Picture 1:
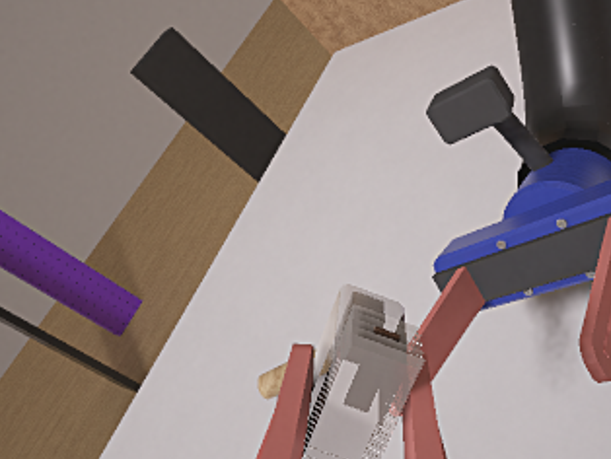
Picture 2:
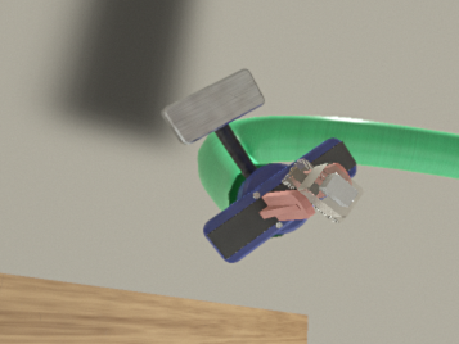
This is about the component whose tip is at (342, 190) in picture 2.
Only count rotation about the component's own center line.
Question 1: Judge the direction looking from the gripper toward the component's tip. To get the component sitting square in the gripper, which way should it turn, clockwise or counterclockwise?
Counterclockwise

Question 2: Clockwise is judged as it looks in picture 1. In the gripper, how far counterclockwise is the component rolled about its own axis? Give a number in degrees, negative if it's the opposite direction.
-18

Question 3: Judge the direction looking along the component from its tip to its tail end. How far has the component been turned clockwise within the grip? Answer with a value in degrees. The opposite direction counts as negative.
-18
